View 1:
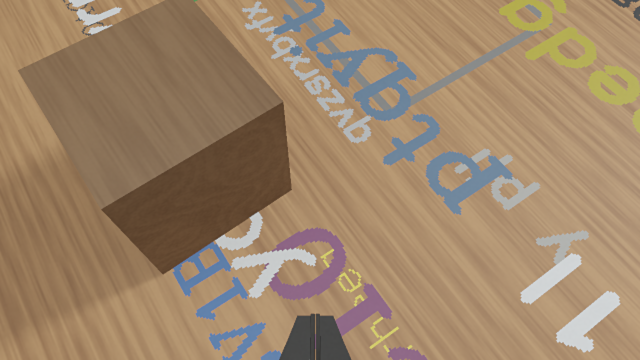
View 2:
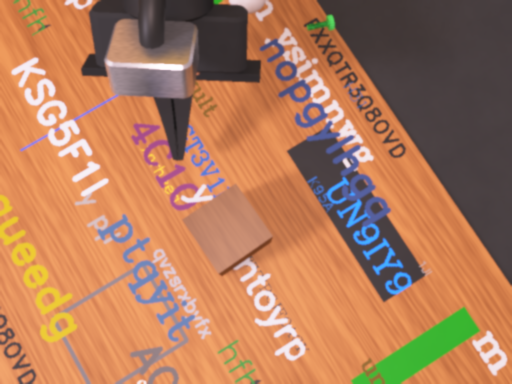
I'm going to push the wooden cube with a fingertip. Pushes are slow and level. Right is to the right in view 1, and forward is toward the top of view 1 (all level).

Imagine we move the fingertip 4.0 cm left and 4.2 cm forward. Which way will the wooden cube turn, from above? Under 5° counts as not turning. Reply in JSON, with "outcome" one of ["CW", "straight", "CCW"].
{"outcome": "CW"}

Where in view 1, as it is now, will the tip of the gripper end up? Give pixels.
(160, 164)
